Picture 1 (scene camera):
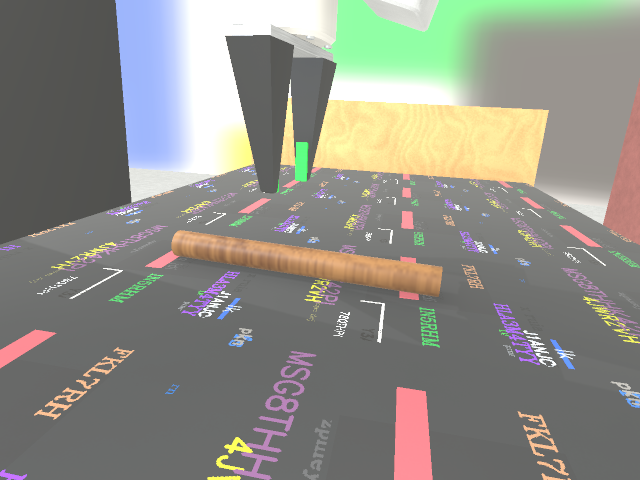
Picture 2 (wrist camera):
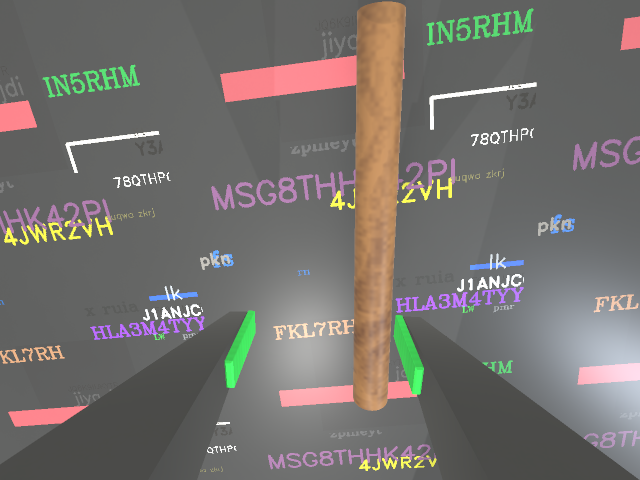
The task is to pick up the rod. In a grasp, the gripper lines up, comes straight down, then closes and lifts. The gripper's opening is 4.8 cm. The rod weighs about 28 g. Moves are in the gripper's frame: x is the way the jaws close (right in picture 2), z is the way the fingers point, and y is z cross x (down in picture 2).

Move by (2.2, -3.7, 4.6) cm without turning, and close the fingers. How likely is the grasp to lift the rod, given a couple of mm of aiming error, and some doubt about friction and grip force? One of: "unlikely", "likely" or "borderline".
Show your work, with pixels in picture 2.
Open fingertips: (323, 196) and (432, 198)
Their height above the table: 0.7 cm
Way in: clear.
The fingers overlap it by 1.1 cm from their tips.
Width at the pads: 1.7 cm
Once gripped, the pads press on it head-on.
Weight: about 28 g
Center of mass: (374, 237), 1.8 cm horizontally from the middle of where it's gripped
The pads can hold that.
Answer: likely
